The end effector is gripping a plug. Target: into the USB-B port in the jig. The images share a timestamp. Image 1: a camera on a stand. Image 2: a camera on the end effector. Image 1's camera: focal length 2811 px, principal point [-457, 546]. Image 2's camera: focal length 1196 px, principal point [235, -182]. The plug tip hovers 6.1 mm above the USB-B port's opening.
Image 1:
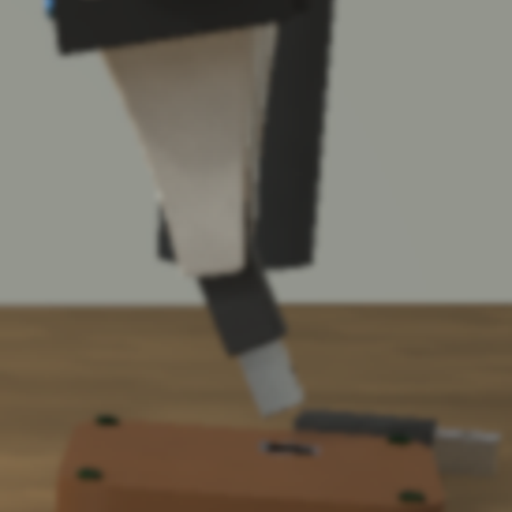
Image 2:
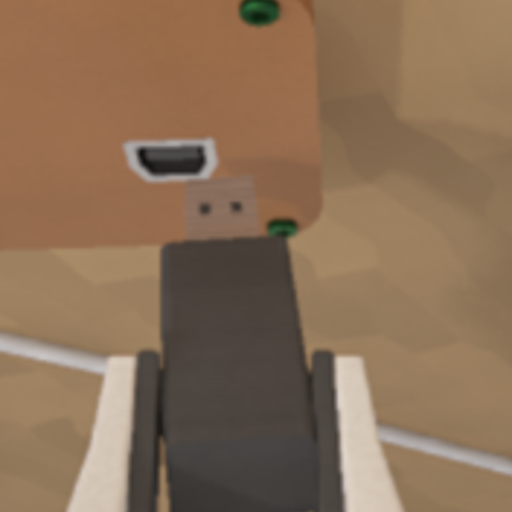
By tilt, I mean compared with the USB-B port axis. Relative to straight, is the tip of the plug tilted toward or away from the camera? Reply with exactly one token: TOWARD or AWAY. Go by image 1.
TOWARD
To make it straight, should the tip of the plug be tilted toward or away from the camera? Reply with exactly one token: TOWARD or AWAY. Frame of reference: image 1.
AWAY
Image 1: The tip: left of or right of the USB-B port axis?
left
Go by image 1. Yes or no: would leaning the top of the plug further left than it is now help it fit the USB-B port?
no
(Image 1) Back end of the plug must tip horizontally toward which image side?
Right
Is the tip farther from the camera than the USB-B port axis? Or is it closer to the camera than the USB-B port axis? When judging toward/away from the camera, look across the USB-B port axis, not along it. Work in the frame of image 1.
farther
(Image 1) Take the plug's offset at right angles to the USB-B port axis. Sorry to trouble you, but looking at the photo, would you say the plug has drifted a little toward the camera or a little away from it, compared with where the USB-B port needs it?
away
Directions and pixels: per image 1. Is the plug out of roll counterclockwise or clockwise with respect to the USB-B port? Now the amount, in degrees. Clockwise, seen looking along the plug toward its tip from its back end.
4 degrees clockwise
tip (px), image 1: [284, 408]
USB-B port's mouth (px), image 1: [290, 449]
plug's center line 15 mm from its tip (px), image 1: [252, 329]
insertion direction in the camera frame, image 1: [-0.02, 0.97, 0.23]
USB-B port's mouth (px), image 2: [172, 160]
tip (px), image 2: [218, 201]
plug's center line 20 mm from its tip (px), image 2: [229, 329]
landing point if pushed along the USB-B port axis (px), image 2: [219, 153]
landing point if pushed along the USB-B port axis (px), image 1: [281, 442]
